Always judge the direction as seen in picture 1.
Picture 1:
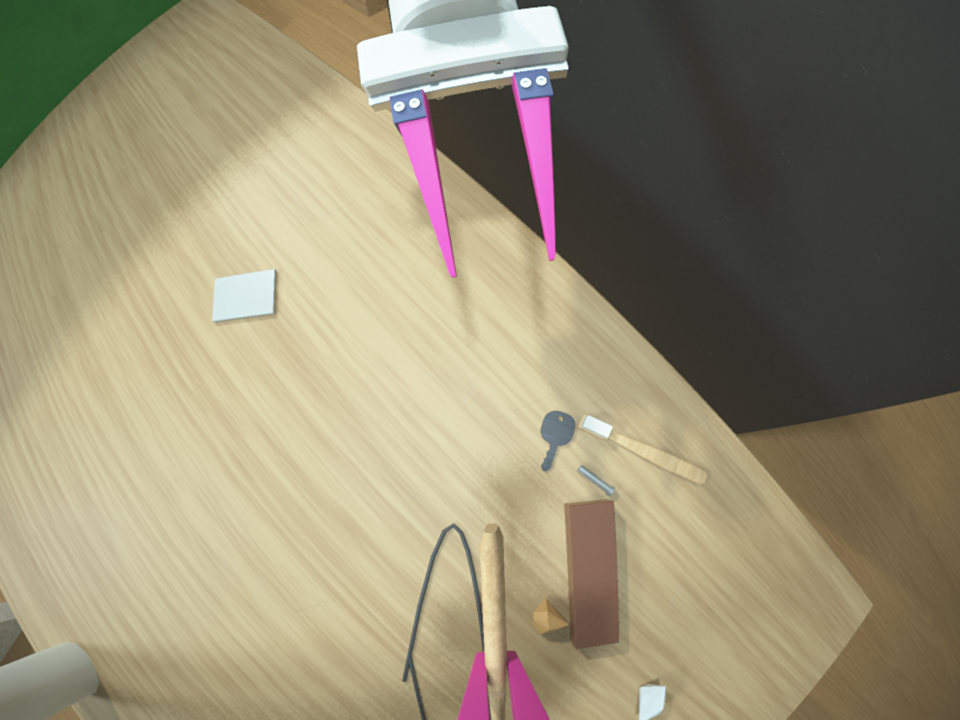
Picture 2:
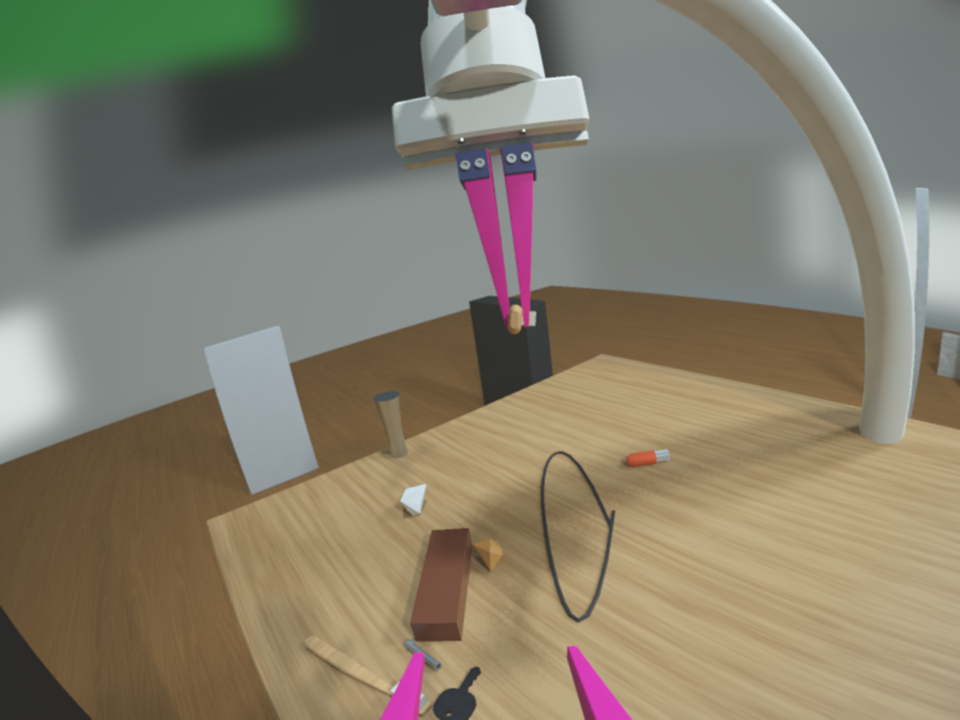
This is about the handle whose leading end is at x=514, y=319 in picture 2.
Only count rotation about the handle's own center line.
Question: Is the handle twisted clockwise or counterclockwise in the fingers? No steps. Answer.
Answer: Clockwise
